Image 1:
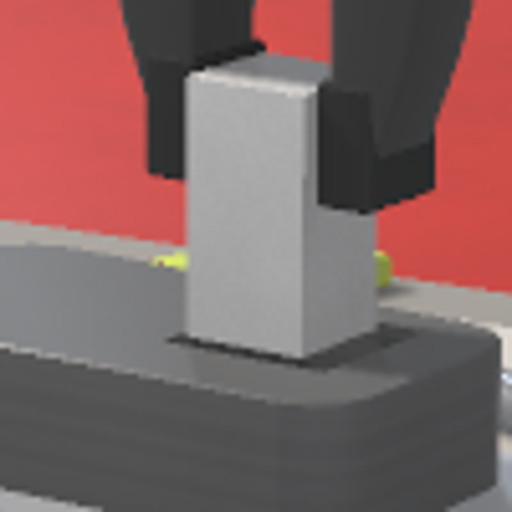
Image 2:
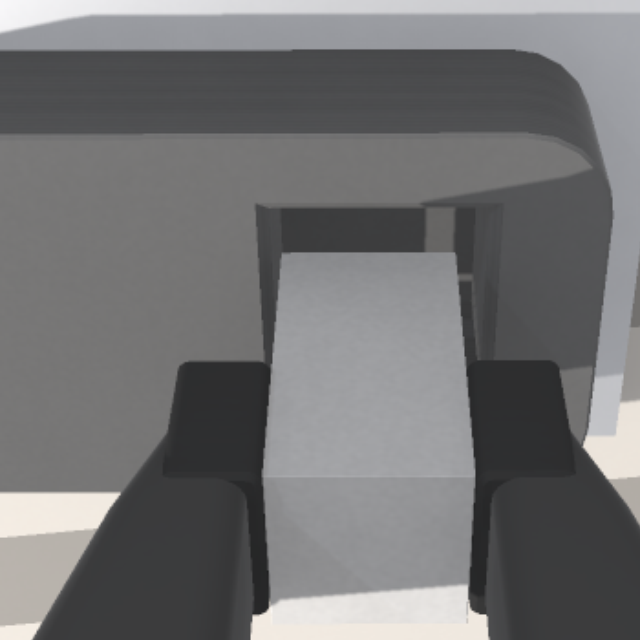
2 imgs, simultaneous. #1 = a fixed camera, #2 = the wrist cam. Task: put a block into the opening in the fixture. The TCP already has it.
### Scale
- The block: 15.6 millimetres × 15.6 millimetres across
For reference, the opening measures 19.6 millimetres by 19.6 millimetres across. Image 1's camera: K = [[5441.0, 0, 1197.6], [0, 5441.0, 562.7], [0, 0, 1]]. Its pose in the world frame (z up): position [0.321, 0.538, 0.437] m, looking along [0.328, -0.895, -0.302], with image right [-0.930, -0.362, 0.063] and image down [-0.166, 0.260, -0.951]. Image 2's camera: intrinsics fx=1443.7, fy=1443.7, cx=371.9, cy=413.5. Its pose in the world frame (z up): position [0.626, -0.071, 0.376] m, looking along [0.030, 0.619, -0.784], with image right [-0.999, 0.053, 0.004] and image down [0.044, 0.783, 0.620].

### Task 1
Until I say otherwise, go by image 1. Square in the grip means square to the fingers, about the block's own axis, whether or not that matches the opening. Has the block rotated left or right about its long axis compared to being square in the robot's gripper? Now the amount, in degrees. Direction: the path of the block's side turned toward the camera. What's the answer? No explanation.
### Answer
0°
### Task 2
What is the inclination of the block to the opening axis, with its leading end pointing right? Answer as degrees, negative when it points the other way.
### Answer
0
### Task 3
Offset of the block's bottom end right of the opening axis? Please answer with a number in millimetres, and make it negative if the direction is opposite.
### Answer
-2
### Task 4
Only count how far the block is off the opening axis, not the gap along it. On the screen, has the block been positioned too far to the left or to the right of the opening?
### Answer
It has been positioned too far to the left.
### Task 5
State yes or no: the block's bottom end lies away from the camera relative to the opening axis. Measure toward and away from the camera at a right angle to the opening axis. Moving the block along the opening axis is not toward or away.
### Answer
No
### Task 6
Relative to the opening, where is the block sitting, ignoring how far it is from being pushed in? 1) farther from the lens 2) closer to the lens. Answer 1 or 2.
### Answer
2
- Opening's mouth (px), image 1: (295, 336)
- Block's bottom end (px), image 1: (281, 332)
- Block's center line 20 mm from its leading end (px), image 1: (283, 164)
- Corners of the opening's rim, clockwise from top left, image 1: (176, 340), (271, 304), (413, 332), (321, 368)
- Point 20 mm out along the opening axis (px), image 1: (298, 168)
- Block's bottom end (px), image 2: (368, 323)
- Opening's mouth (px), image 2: (379, 306)
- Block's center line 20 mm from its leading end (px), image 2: (369, 462)
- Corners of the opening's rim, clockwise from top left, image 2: (268, 214), (490, 213), (480, 390), (277, 390)
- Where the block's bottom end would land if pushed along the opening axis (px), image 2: (368, 320)
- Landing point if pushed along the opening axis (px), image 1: (281, 337)
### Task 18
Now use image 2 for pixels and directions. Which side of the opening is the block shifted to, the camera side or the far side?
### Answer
The far side, 2 mm.
